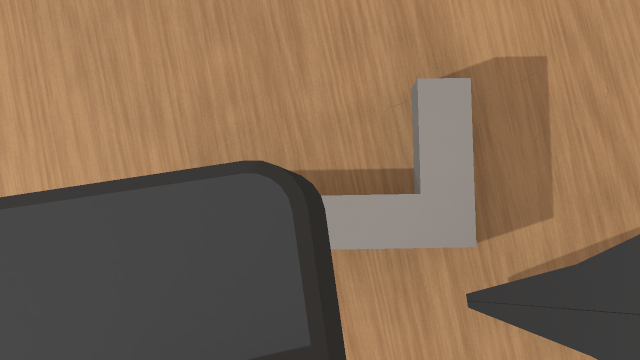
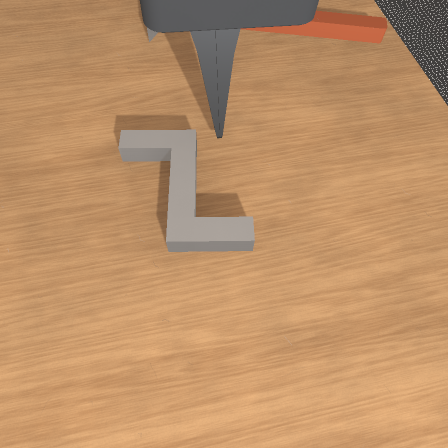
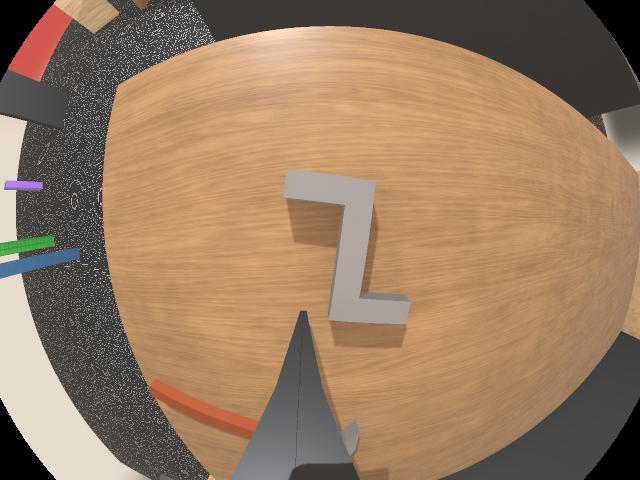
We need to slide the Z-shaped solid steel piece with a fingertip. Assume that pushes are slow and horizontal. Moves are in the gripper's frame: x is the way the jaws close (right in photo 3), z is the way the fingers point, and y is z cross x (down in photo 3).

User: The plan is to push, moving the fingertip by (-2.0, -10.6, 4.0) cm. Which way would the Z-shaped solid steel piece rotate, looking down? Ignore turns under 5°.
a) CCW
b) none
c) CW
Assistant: b
